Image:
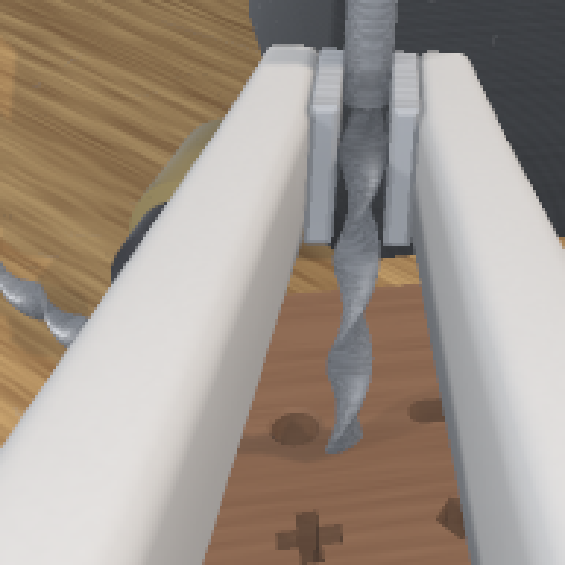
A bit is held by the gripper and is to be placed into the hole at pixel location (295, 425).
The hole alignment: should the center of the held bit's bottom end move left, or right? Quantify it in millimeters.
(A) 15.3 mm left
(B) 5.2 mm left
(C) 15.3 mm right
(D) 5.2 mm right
B

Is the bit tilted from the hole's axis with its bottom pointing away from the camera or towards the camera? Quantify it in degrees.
4° towards

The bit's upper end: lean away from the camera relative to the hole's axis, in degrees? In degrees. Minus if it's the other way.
4

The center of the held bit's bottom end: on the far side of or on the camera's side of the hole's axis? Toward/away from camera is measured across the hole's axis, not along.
camera's side

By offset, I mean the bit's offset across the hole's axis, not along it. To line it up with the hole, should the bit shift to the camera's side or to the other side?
the other side

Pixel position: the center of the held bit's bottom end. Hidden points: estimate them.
(344, 442)

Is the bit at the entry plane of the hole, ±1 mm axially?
yes

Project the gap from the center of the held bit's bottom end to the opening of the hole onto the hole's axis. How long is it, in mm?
0.3 mm

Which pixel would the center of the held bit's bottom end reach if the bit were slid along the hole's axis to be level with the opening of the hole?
(343, 444)

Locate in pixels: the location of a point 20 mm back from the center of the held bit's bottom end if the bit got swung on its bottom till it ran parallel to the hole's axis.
(354, 282)
